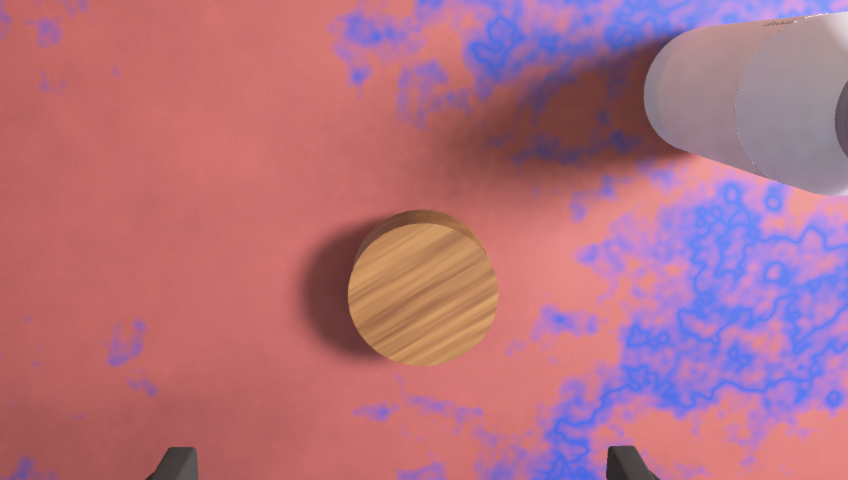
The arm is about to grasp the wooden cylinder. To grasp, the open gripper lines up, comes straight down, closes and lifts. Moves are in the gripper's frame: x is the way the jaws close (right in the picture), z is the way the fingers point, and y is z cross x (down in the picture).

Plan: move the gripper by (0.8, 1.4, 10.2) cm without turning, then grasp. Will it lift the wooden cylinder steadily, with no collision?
No

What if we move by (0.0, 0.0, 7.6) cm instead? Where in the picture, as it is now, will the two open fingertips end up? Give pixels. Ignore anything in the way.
(262, 336) and (544, 337)

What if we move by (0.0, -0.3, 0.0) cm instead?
(197, 453) and (607, 451)
